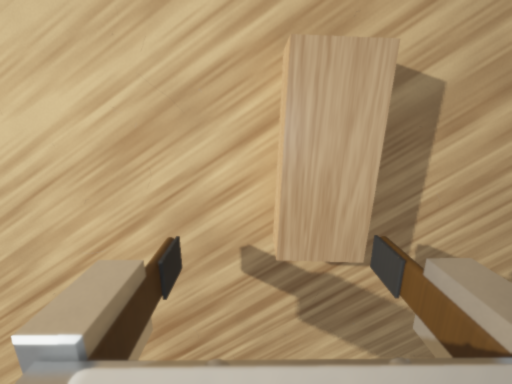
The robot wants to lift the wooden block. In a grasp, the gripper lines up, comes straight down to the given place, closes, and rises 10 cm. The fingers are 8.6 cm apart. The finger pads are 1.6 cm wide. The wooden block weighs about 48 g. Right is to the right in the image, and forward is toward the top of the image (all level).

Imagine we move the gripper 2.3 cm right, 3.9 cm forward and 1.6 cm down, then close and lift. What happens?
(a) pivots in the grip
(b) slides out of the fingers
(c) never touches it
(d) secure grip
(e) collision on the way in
d

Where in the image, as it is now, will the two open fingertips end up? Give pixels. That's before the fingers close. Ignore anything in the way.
(234, 161) and (415, 160)
